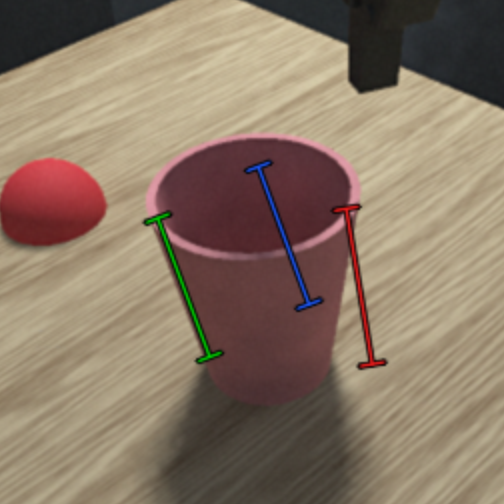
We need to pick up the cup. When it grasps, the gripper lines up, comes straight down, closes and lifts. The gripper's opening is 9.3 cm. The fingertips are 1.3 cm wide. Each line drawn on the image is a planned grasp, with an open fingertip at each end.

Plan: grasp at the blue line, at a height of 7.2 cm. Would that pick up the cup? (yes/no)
yes
